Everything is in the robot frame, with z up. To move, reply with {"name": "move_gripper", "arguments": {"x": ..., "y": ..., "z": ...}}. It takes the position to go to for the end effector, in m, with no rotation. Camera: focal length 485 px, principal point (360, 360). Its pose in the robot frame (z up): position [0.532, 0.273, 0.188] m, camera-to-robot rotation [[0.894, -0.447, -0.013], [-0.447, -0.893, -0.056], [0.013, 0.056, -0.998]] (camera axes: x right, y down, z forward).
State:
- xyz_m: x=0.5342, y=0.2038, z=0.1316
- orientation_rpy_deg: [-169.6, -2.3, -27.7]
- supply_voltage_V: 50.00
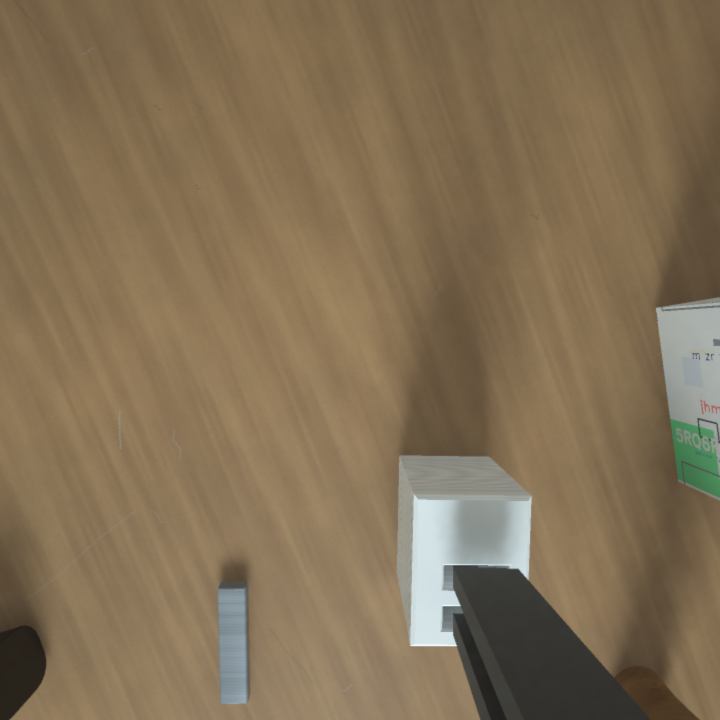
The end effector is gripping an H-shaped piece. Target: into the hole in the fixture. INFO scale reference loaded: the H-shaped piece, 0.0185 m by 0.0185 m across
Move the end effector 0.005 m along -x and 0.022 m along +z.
{"name": "move_gripper", "arguments": {"x": 0.5292, "y": 0.2038, "z": 0.1536}}
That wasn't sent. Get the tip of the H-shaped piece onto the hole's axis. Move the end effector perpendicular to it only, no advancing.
{"name": "move_gripper", "arguments": {"x": 0.5321, "y": 0.2010, "z": 0.1316}}
